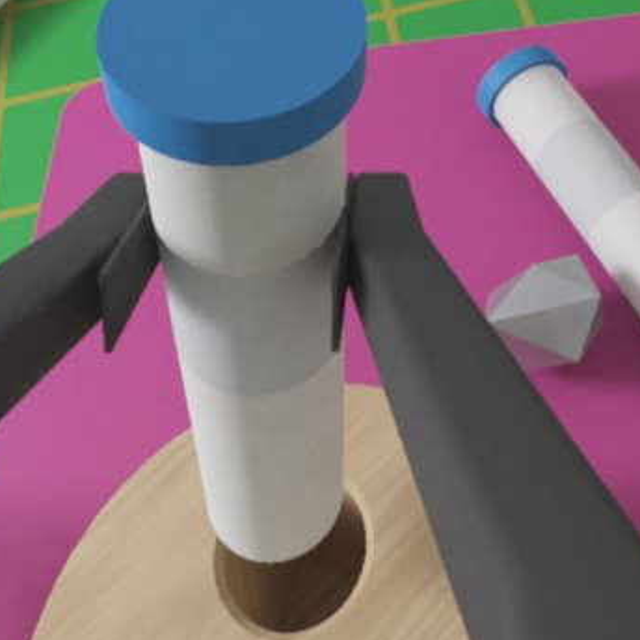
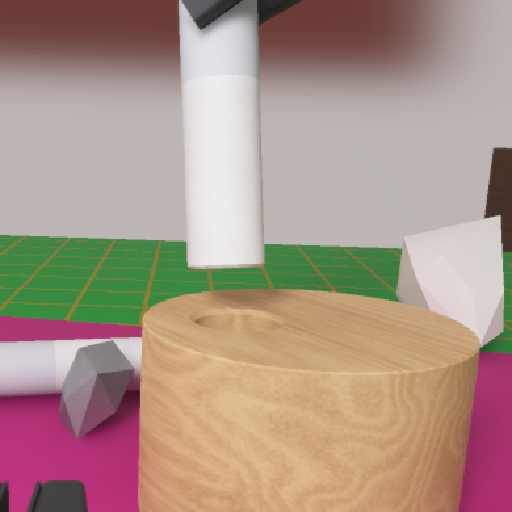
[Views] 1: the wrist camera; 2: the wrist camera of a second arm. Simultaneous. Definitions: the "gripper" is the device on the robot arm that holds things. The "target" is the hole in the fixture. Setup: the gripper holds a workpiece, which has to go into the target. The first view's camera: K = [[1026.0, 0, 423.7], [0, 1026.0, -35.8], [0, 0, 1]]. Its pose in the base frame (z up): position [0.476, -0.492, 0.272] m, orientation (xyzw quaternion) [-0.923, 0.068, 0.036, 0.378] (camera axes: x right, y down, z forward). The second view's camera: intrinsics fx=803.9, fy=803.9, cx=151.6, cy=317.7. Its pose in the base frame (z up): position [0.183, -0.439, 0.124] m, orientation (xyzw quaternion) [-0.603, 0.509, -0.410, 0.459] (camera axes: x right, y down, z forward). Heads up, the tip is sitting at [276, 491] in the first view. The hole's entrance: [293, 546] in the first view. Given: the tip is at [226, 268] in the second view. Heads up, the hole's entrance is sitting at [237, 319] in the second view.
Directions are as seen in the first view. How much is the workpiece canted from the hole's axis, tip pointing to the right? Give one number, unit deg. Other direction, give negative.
-9.7
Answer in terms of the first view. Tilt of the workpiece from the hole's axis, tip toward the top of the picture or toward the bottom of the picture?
Down
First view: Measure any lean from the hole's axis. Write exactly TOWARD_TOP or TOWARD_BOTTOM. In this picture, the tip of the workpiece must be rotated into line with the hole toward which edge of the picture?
TOWARD_TOP
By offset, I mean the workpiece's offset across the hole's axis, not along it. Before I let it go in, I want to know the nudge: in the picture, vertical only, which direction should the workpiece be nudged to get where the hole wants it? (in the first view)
Down
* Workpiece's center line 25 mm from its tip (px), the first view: [270, 424]
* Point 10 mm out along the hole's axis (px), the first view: [282, 530]
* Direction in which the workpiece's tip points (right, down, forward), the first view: [-0.05, 0.77, 0.64]
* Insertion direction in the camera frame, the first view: [0.12, 0.69, 0.71]
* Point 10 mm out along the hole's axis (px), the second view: [239, 288]
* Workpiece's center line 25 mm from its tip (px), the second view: [223, 188]
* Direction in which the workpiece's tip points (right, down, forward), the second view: [0.04, 1.00, 0.05]
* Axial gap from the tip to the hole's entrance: 16.2 mm
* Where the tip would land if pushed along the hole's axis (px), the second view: [223, 318]
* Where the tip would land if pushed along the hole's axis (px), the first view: [294, 519]
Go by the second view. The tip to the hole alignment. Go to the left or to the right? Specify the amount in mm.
Right, 4.5 mm
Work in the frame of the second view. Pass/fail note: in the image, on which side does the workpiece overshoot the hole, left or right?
Left
